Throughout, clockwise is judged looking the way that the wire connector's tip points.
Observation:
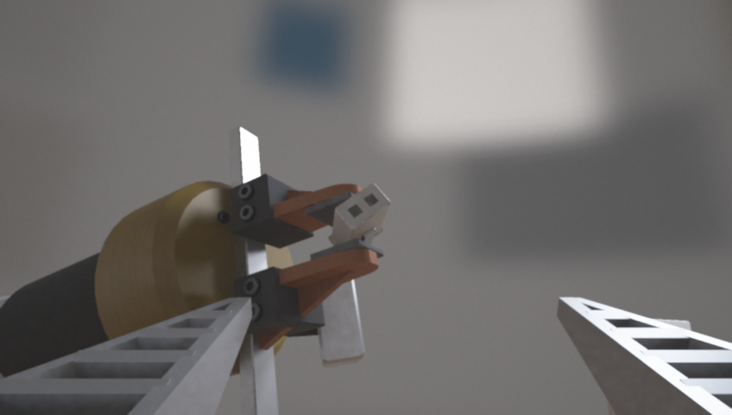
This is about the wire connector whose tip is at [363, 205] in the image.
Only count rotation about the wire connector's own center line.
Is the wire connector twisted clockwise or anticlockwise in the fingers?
Clockwise

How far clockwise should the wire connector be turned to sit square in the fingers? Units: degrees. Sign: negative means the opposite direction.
-29
